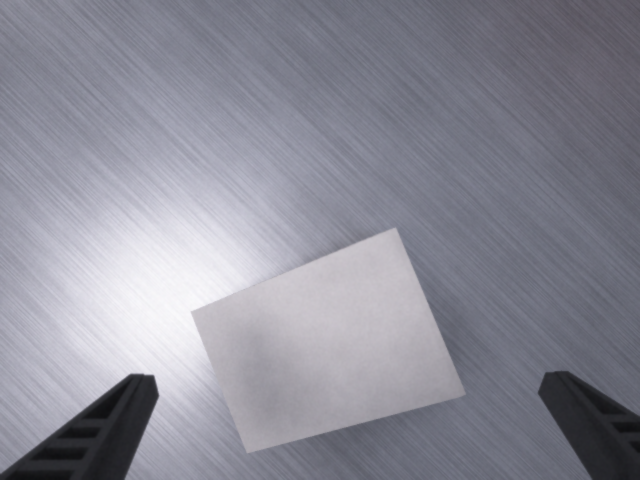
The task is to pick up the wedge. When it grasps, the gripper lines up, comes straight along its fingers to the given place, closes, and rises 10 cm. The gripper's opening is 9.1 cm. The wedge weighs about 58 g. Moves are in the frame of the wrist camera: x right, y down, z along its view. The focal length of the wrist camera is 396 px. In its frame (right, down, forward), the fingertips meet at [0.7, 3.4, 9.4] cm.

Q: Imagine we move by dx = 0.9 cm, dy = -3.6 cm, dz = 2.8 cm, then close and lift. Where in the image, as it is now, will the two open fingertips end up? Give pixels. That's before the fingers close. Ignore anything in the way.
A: [223, 234] and [518, 235]

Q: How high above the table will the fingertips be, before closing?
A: 2.7 cm

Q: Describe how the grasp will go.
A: It slips out of the fingers as they lift.

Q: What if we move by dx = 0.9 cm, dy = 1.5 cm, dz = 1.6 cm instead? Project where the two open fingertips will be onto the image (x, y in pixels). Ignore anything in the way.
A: [215, 416] and [542, 413]

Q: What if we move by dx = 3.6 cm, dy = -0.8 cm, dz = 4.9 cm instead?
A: [313, 313] and [564, 312]

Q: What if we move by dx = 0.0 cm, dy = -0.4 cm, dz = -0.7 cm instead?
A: [145, 376] and [556, 373]

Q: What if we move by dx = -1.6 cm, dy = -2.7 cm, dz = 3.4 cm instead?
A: [151, 261] and [433, 261]

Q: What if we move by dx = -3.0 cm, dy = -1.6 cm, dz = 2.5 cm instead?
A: [92, 301] and [396, 301]

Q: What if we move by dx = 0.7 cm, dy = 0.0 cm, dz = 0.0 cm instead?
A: [185, 384] and [567, 381]
